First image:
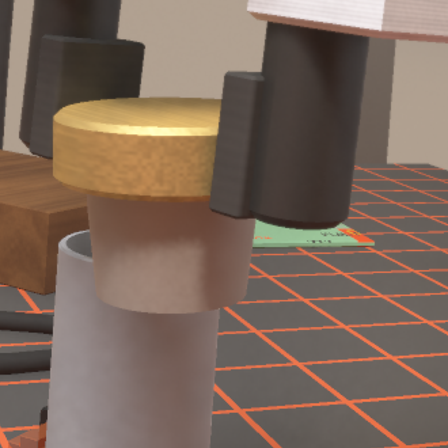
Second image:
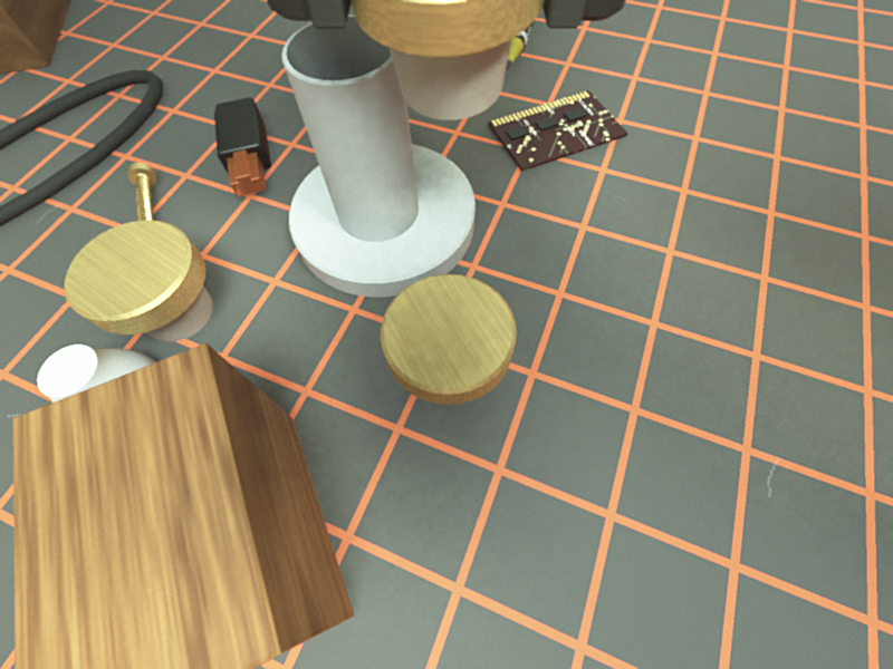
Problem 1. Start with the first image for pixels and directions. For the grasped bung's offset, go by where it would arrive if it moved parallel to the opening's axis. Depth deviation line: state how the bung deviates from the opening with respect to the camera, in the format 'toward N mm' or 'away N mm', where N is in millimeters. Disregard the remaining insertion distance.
toward 32 mm
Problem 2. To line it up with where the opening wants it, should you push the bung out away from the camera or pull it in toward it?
Push out
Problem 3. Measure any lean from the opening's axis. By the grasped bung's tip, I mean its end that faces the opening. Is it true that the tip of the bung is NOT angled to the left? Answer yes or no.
yes
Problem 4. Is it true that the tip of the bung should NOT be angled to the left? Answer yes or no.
no
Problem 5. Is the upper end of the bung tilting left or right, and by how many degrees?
Left, 3 degrees
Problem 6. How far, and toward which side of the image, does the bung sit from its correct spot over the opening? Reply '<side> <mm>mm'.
right 5mm
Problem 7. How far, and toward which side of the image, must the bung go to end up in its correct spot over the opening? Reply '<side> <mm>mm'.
left 5mm
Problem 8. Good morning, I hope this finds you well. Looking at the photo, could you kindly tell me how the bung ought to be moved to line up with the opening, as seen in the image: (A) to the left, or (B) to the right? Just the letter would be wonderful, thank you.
A
